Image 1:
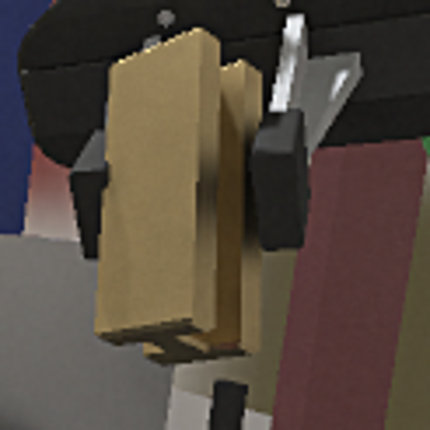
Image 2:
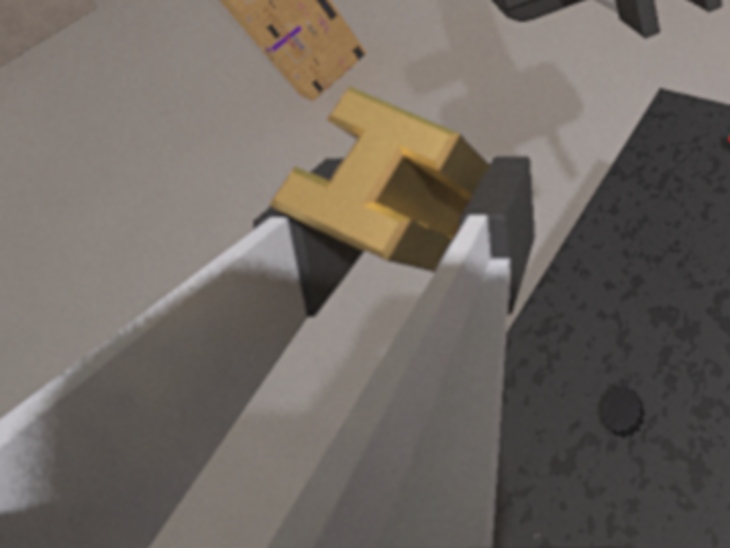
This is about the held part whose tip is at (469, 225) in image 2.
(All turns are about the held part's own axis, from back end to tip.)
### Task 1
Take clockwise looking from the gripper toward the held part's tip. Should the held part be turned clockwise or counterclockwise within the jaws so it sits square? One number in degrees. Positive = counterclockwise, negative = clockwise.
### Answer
24
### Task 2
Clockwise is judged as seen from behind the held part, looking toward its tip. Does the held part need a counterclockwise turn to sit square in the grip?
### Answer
yes
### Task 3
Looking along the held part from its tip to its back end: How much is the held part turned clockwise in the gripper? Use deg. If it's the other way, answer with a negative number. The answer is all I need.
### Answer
-24
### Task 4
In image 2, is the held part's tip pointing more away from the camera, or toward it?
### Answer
away
